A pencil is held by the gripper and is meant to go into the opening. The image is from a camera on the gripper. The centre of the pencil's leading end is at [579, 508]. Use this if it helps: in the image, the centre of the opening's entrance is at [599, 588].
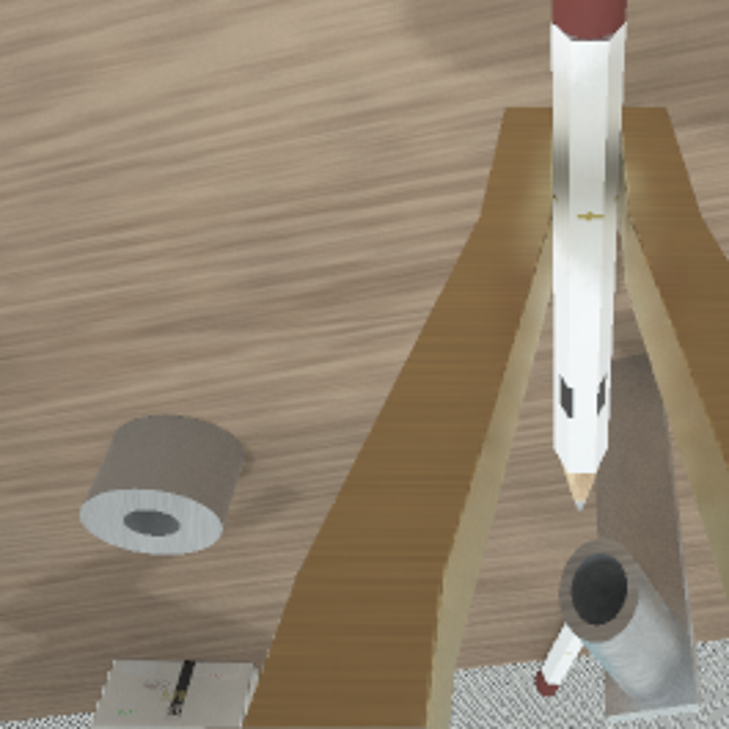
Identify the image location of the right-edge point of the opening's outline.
[627, 583]

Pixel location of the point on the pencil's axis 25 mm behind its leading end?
[581, 434]

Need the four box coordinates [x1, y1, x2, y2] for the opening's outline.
[571, 553, 627, 625]

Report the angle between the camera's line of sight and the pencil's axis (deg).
28

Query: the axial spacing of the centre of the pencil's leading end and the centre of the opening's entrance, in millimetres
1.8

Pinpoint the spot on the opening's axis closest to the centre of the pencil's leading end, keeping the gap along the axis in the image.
[596, 584]

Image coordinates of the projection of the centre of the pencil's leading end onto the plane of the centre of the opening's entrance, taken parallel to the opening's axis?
[582, 512]

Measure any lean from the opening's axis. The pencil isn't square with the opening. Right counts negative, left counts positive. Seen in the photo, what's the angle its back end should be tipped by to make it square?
20°

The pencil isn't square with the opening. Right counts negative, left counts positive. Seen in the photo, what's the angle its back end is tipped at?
-20°

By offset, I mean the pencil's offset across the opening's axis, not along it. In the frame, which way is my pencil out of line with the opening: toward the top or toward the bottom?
top

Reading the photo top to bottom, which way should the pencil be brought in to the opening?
Toward the bottom

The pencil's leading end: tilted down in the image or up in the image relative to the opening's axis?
Down

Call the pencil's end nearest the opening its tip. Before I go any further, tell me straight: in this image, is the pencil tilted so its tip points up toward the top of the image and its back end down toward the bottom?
No
